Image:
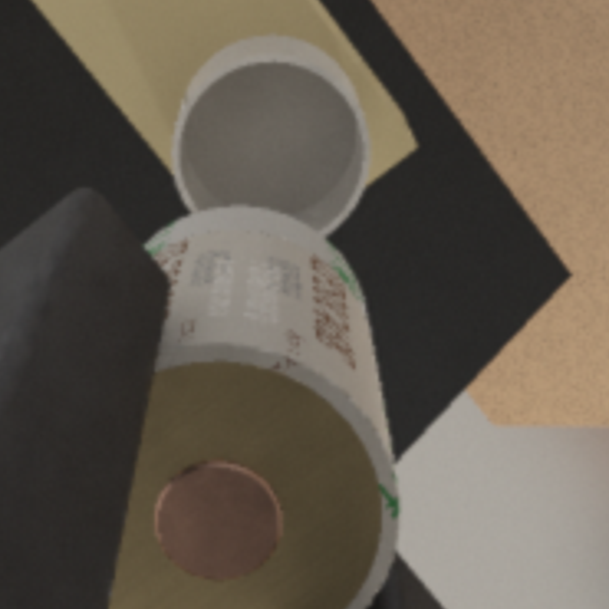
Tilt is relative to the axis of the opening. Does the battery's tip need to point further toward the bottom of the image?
No

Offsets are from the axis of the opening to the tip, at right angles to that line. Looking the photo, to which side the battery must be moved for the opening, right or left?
Right

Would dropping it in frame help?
No

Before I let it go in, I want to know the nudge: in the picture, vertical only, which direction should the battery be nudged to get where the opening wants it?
Up

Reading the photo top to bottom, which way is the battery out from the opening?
Toward the bottom
